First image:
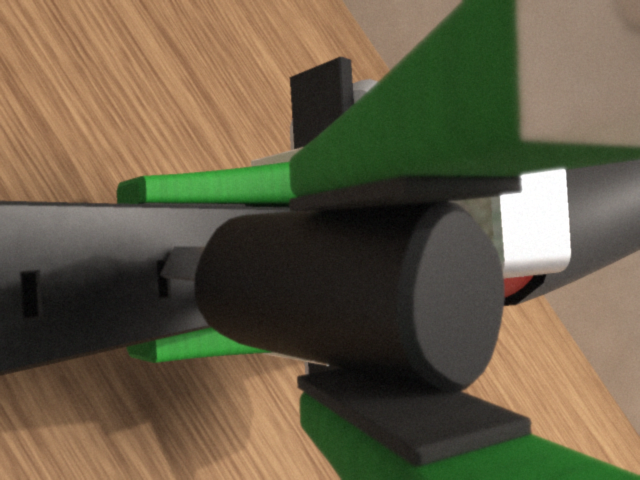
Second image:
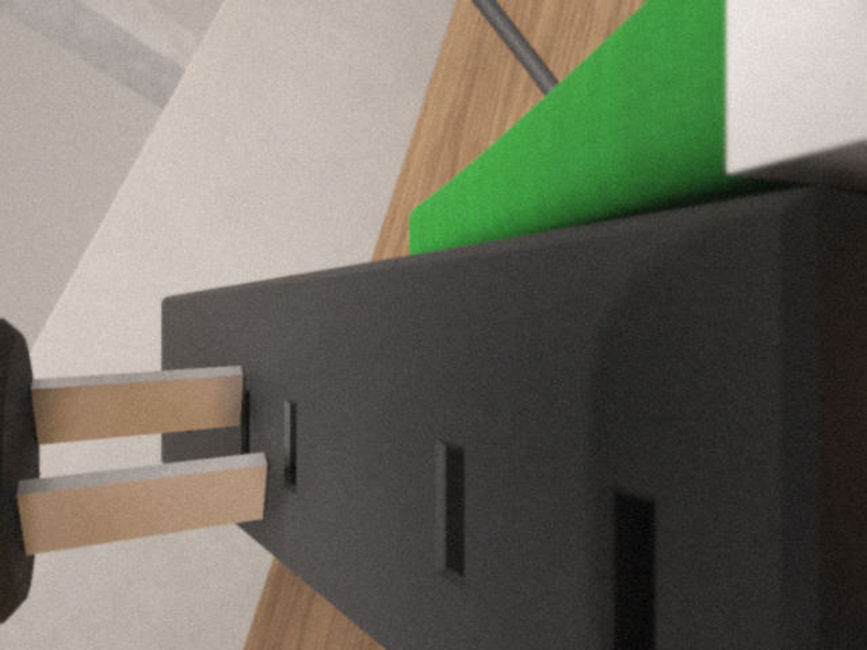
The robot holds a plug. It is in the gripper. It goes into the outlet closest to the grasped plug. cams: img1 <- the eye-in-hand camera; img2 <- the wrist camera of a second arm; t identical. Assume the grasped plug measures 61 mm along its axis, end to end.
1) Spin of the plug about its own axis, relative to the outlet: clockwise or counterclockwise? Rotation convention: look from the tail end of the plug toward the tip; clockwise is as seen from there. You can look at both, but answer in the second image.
clockwise

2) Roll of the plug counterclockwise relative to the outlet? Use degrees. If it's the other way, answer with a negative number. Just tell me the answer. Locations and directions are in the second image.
-32
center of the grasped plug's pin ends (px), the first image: (194, 276)

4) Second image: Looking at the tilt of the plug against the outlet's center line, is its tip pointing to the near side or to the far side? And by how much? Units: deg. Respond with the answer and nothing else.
8° to the near side

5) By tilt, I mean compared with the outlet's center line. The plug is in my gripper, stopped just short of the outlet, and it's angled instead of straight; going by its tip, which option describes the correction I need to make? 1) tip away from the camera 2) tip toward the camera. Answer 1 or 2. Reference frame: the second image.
1
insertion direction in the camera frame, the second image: [0.84, 0.00, 0.54]
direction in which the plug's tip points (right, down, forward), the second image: [0.91, -0.04, 0.41]
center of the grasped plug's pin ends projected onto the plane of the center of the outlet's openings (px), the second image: (266, 436)
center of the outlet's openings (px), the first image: (190, 276)
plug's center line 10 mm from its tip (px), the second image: (137, 449)
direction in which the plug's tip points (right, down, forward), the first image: [-0.71, 0.01, 0.70]
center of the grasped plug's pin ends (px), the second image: (254, 437)

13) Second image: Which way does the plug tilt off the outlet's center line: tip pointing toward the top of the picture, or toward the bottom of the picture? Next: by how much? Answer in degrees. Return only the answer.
1° up
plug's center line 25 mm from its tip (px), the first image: (273, 283)
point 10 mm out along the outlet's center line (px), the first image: (223, 276)
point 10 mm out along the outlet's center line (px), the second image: (152, 445)
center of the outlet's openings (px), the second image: (265, 435)

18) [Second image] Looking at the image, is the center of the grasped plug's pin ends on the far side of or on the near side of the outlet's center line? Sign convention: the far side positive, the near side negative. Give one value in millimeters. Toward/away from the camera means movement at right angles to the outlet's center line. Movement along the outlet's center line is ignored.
-0.2
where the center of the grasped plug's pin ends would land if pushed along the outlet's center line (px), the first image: (190, 276)

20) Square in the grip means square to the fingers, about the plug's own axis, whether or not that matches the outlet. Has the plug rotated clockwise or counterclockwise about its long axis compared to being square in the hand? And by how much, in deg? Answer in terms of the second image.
32° clockwise
